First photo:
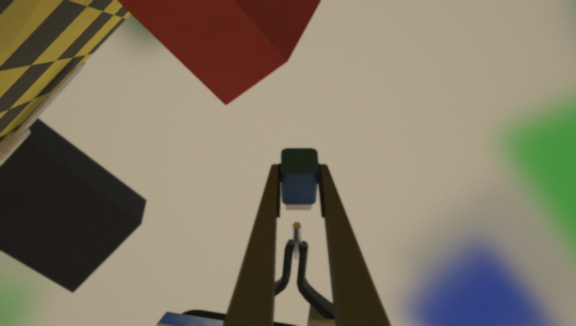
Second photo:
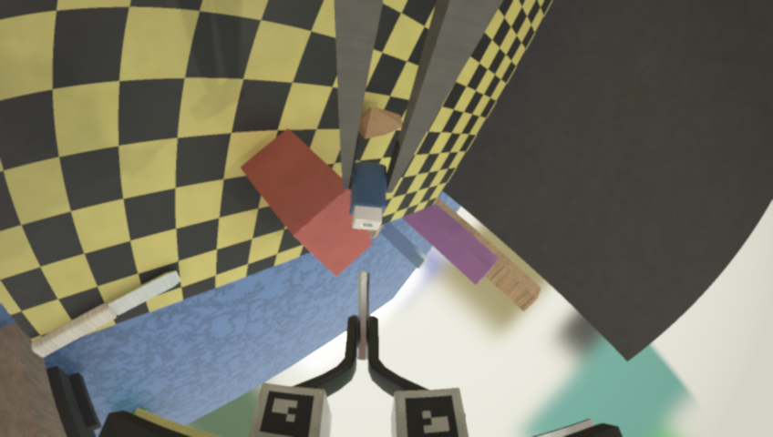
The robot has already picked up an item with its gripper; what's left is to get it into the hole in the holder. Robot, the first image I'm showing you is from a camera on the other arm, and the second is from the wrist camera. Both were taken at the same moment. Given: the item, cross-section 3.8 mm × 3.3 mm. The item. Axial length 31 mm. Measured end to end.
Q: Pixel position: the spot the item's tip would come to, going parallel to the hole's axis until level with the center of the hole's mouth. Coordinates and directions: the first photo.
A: (297, 200)
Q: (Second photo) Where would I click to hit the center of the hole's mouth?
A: (366, 225)
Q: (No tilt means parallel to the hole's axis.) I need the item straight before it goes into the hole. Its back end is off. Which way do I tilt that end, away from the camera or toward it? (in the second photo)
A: Toward the camera.
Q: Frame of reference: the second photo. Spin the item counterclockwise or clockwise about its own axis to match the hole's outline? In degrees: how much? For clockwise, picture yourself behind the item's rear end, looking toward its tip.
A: Hard to tell from this view: probably between 29° clockwise and 1° counterclockwise. I'd look again from closer, or from another side.
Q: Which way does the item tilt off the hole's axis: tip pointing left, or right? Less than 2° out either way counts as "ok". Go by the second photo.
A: ok
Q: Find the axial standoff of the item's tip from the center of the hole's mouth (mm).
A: 18
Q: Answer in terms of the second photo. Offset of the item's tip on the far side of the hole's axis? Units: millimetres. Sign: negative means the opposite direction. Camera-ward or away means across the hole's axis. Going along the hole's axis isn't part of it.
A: 0
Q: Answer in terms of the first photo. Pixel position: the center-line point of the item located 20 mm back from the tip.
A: (296, 246)
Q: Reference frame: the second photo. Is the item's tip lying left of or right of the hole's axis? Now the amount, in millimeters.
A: 0 mm
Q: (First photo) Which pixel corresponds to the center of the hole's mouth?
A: (298, 201)
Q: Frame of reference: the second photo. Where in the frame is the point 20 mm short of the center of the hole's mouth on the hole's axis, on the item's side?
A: (364, 278)
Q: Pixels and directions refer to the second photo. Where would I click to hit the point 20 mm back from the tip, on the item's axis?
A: (363, 329)
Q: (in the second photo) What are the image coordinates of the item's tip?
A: (364, 272)
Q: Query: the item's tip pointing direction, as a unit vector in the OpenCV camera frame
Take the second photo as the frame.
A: [0.01, -0.94, 0.34]
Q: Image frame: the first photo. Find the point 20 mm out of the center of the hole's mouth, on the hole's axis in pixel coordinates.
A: (297, 228)
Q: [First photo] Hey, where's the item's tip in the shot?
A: (296, 225)
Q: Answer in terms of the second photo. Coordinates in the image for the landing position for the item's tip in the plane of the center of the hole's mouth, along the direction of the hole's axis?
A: (365, 225)
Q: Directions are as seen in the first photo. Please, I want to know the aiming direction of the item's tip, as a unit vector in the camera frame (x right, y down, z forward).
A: [-0.02, -0.63, -0.78]
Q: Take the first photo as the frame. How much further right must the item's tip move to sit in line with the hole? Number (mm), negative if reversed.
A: 0
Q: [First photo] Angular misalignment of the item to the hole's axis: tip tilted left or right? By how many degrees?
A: 1° left
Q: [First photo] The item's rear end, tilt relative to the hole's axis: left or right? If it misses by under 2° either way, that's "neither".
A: neither
